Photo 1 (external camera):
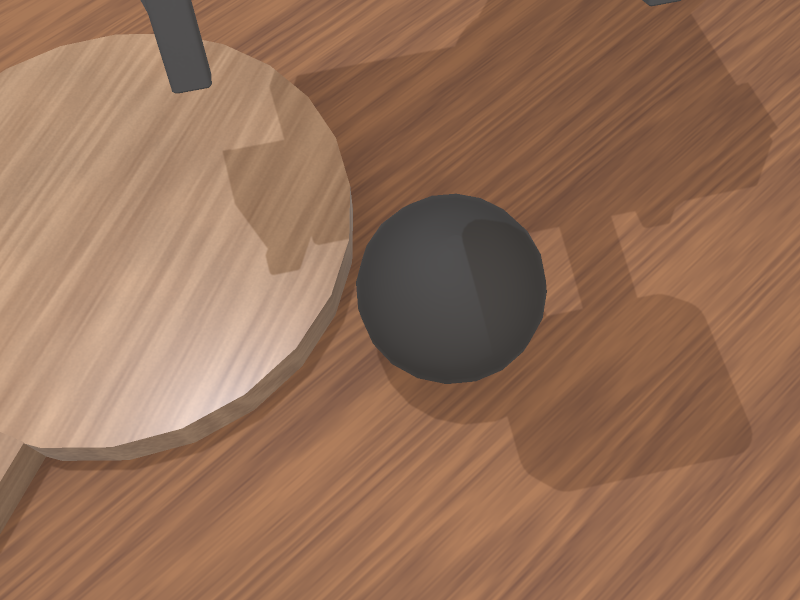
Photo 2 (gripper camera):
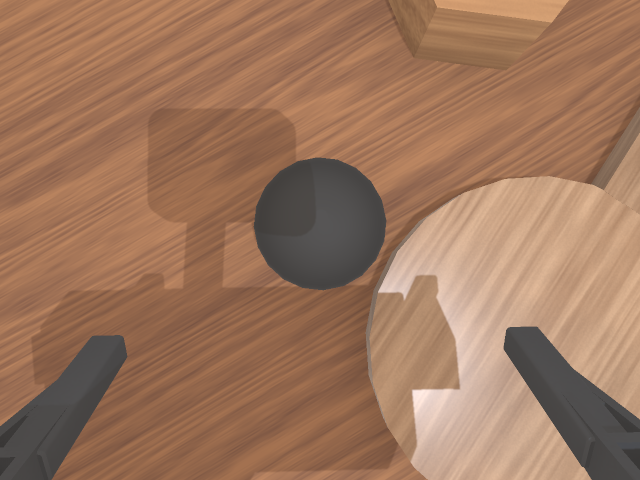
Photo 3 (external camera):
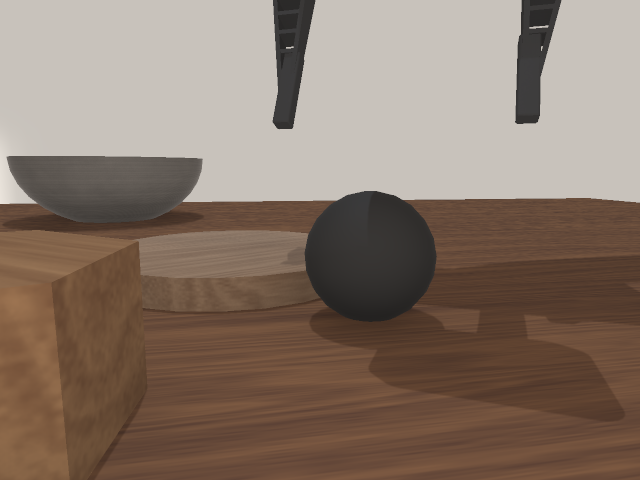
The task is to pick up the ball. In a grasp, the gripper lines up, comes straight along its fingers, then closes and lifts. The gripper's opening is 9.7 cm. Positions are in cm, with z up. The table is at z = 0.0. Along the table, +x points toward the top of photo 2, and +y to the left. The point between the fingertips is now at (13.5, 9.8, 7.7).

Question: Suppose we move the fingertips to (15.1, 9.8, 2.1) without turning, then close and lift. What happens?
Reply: A finger catches its edge, and pushes it aside.

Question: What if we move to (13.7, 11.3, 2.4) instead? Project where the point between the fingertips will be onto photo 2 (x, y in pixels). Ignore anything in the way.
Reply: (274, 314)
